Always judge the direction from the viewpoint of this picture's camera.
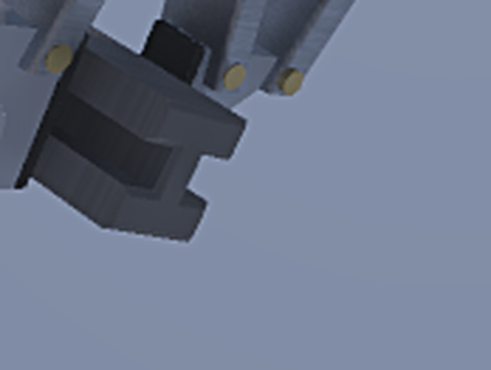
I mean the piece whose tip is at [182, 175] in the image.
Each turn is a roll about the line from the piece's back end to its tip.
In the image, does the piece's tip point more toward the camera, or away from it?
toward
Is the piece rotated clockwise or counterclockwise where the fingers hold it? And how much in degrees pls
clockwise, 8 deg
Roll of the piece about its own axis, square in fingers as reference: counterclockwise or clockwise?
clockwise
